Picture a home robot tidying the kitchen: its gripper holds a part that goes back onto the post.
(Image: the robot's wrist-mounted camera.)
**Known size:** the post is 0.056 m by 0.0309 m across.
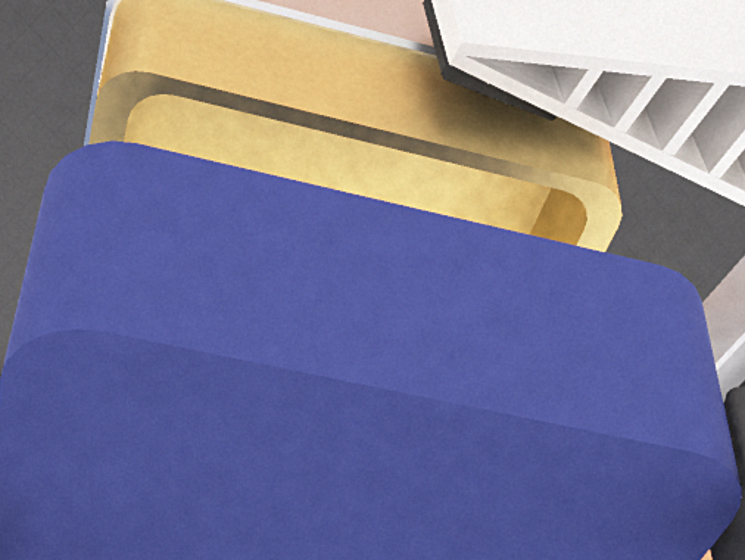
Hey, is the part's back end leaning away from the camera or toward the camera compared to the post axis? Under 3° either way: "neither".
neither
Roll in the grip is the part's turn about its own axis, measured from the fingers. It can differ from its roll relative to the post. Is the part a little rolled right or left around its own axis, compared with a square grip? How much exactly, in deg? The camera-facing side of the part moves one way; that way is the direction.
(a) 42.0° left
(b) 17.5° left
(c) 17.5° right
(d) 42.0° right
c
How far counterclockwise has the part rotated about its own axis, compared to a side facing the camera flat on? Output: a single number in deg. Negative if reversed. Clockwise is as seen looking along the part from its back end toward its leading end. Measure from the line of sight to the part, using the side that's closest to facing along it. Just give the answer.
-15.0
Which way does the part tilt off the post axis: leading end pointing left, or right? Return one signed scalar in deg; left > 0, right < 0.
-0.4
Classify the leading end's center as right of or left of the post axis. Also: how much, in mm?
Right, 1.5 mm
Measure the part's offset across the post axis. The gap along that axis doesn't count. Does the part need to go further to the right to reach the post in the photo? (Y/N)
N
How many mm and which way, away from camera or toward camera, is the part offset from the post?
5.2 mm toward the camera.
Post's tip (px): (339, 246)
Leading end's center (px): (353, 348)
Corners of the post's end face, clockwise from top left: (102, 60), (636, 192), (528, 395), (63, 297)
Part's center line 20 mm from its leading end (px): (350, 510)
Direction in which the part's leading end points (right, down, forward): [0.01, -0.79, 0.62]
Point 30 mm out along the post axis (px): (336, 449)
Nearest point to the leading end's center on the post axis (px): (337, 387)
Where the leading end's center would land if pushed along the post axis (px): (353, 207)
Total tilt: 1.5°
